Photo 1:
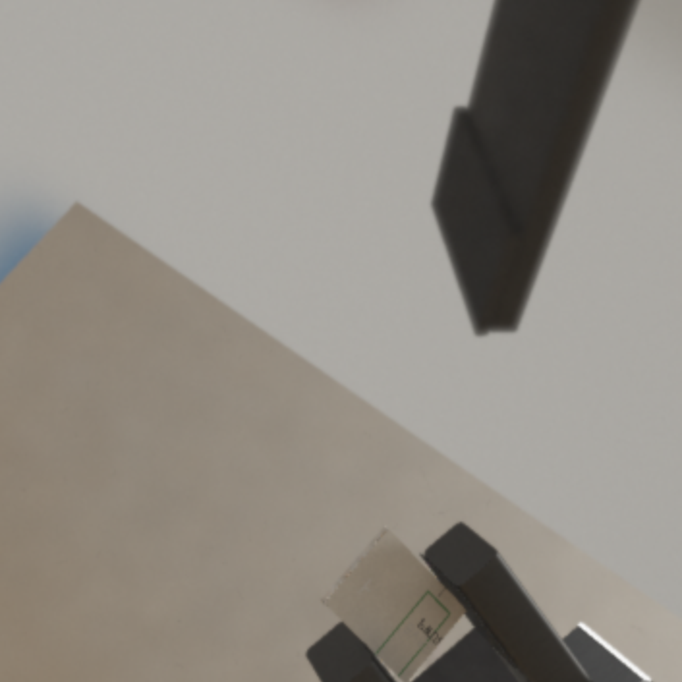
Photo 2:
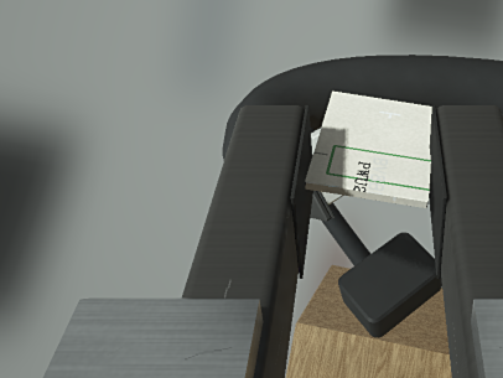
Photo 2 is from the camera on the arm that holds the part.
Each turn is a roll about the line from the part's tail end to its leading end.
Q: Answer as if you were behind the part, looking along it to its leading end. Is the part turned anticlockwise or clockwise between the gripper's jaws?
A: Clockwise
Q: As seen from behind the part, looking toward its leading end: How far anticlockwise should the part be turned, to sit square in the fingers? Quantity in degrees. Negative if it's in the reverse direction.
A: 6
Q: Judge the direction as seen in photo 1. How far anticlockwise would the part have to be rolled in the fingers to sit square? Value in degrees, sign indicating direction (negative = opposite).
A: -6
